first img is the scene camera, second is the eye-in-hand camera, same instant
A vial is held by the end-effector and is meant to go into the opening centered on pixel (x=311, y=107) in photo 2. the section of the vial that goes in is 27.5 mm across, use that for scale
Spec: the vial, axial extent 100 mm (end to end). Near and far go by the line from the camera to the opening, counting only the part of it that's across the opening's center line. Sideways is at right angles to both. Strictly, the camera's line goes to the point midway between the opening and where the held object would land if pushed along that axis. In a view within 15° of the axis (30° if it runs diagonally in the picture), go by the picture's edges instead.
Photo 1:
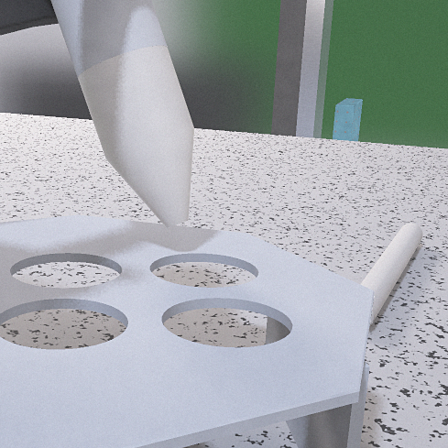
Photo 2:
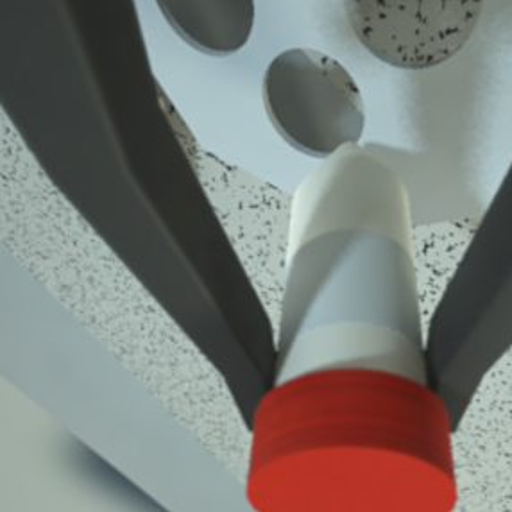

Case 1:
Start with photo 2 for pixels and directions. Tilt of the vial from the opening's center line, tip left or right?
left
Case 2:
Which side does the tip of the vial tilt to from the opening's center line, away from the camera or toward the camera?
away
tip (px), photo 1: [177, 223]
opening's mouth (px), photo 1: [204, 269]
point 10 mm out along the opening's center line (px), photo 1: [205, 235]
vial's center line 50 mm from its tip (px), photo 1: [121, 61]
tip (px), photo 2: [349, 154]
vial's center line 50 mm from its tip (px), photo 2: [349, 285]
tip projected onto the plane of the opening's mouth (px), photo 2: [363, 133]
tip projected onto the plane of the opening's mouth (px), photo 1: [176, 254]
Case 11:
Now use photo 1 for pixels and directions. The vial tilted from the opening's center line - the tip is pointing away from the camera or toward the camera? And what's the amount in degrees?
toward, 13°
